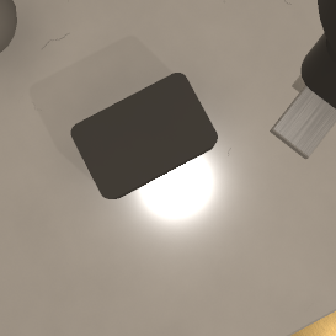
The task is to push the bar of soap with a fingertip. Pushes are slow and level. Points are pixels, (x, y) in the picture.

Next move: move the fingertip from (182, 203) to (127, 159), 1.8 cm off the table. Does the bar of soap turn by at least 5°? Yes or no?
Yes
